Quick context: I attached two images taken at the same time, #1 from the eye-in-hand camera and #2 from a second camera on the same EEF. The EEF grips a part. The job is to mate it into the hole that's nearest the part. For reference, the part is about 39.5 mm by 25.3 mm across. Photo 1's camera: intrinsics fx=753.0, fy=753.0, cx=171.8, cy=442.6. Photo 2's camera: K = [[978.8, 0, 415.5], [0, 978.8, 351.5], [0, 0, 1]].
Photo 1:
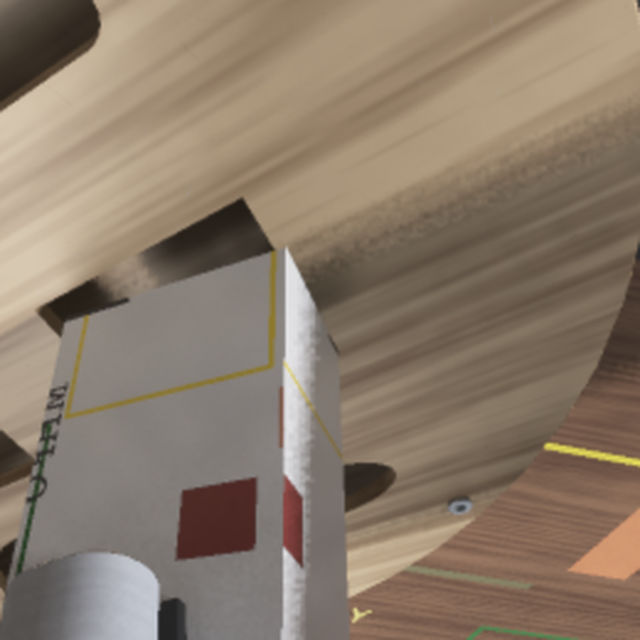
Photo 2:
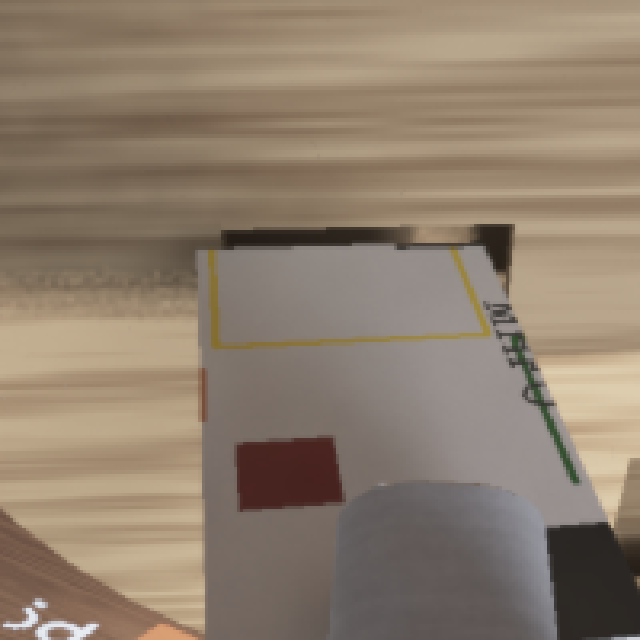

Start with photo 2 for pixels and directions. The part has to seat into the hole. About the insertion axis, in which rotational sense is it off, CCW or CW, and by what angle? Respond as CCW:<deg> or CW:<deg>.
CW:5
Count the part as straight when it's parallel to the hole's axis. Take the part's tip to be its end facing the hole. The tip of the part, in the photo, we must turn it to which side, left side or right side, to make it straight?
right
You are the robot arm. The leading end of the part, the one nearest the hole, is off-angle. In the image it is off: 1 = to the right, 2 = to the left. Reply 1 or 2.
2
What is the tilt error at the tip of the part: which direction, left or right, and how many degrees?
Left, 8°
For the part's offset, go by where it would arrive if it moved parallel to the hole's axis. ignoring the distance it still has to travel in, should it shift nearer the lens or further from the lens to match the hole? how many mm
further from the lens, 1.6 mm
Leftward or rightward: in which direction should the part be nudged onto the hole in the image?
Rightward
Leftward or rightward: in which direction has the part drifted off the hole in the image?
Leftward
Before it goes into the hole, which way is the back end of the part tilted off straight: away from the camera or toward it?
The back end is tilted 6° toward the camera.
